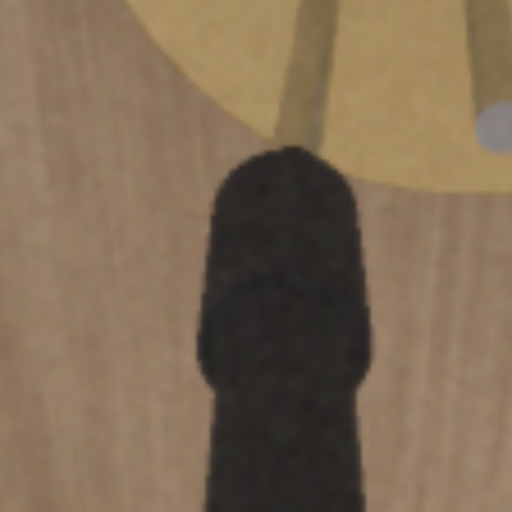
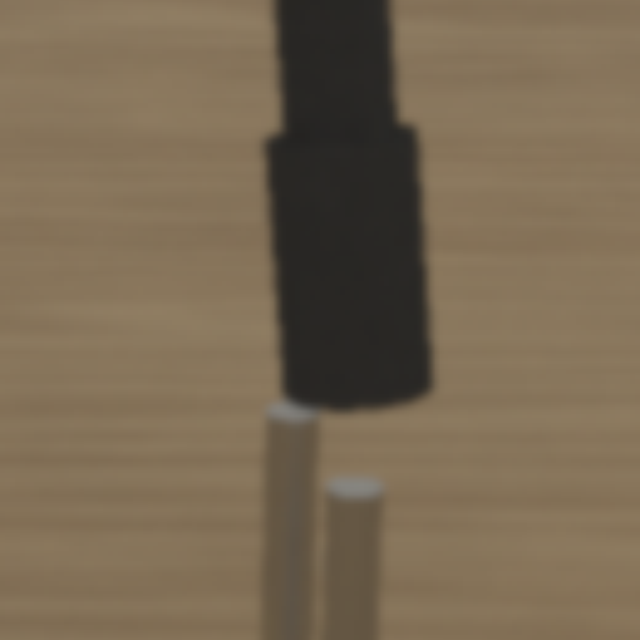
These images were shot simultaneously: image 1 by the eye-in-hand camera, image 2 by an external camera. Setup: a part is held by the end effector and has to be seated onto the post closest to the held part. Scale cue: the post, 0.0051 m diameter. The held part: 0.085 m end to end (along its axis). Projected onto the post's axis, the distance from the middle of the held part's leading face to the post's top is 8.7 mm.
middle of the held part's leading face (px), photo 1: (284, 217)
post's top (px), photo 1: (293, 170)
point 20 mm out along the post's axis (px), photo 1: (275, 288)
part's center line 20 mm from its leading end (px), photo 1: (284, 332)
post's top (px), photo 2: (354, 486)
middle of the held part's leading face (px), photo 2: (358, 393)
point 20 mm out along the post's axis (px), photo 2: (361, 266)
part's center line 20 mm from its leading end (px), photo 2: (342, 164)
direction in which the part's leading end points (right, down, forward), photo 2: [0.09, 0.97, 0.24]
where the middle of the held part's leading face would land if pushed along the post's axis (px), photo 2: (355, 487)
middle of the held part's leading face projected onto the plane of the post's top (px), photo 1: (292, 170)
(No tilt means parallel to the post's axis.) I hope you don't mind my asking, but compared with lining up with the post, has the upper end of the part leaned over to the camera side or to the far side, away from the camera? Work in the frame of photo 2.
Far side
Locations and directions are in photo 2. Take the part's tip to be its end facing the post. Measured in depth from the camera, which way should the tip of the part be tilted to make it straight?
Away from the camera
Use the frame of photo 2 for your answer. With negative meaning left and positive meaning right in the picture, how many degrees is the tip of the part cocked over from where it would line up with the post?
6°
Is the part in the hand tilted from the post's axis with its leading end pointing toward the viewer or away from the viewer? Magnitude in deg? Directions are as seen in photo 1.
6° away
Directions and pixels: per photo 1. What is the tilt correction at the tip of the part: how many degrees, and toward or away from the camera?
6° toward the camera
